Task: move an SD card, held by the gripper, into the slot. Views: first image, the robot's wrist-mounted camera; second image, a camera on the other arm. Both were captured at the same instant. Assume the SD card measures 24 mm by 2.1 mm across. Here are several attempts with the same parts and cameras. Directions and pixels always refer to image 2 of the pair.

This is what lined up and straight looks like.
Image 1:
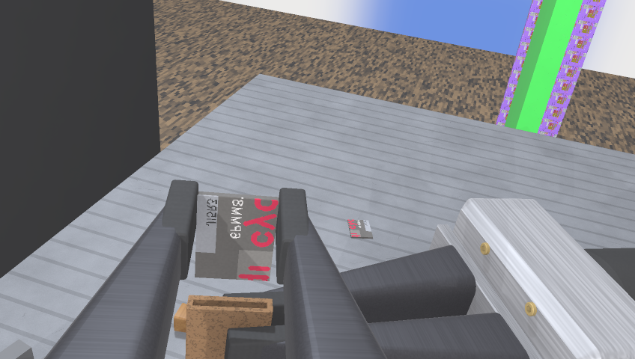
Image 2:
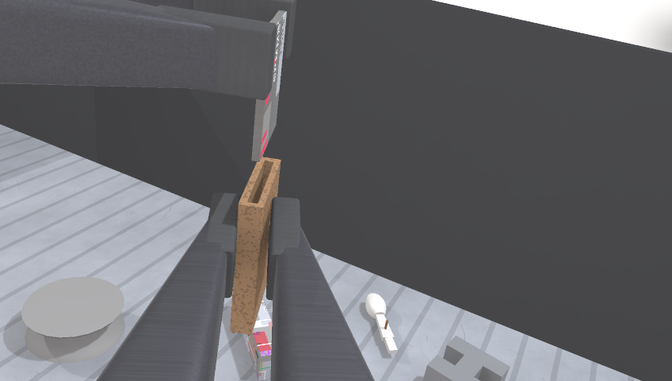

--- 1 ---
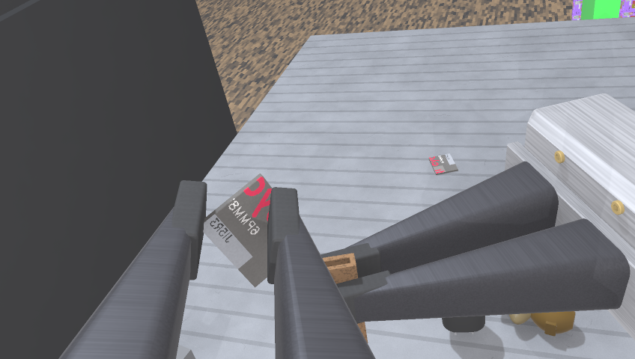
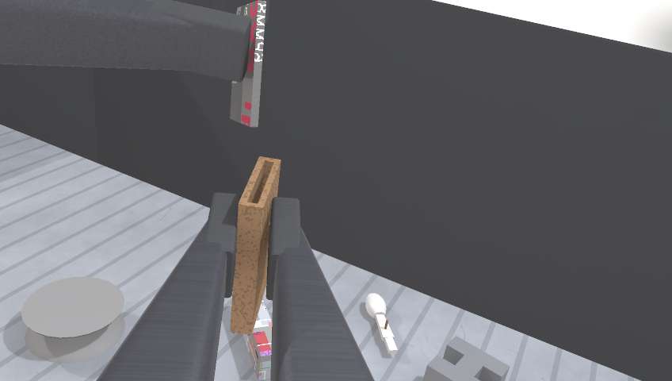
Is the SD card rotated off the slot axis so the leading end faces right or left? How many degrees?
Right, 1°
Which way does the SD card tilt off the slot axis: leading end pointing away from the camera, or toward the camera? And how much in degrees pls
Toward, 19°
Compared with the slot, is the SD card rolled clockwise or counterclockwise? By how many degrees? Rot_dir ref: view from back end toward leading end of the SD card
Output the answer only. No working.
Counterclockwise, 25°
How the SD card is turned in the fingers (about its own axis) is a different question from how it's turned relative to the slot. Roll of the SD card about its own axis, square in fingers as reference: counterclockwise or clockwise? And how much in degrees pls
Counterclockwise, 28°
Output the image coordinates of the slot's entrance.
(261, 180)

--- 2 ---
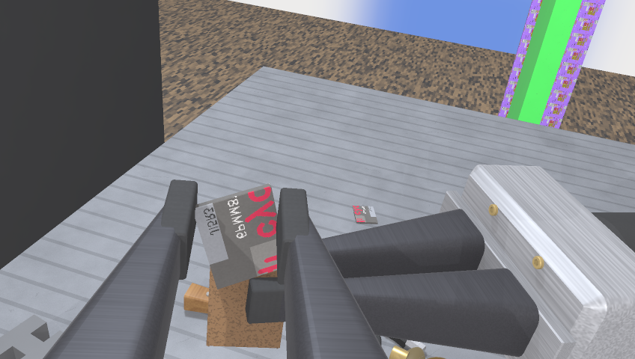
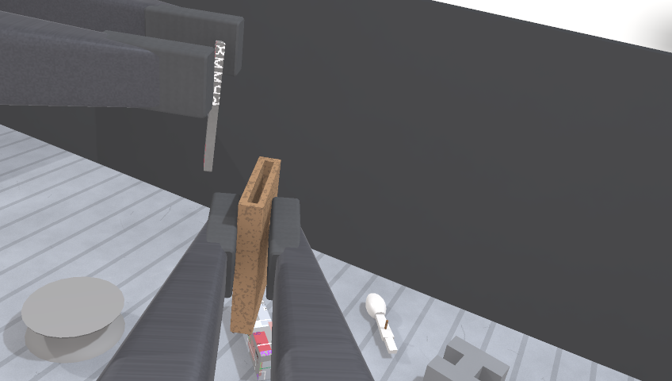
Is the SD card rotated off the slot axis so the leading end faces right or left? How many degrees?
Left, 3°
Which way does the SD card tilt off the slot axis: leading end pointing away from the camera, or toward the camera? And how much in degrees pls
Toward, 15°
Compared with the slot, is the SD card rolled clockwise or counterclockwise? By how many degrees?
Counterclockwise, 14°
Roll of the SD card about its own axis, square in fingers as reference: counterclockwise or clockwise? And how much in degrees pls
Counterclockwise, 14°
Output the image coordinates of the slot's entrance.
(261, 180)

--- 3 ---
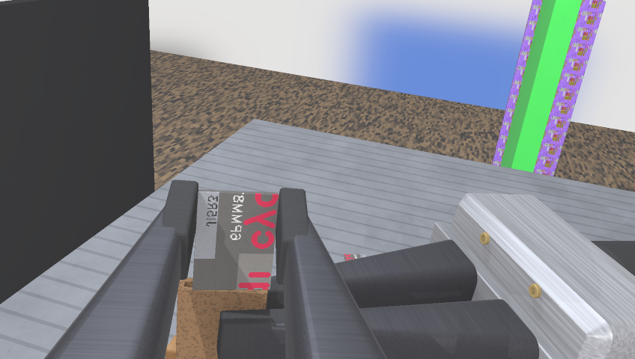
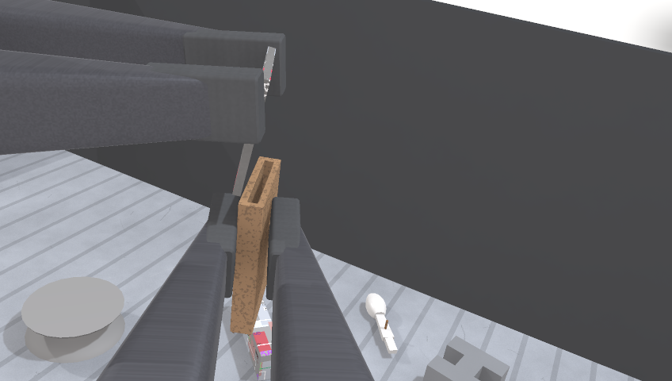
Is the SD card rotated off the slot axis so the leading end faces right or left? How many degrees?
Left, 9°
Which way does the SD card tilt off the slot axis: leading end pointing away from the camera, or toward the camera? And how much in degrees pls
Away, 2°
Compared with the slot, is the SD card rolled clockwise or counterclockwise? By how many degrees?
Counterclockwise, 7°
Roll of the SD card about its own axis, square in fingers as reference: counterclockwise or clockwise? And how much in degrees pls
Counterclockwise, 7°
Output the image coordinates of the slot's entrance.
(261, 180)
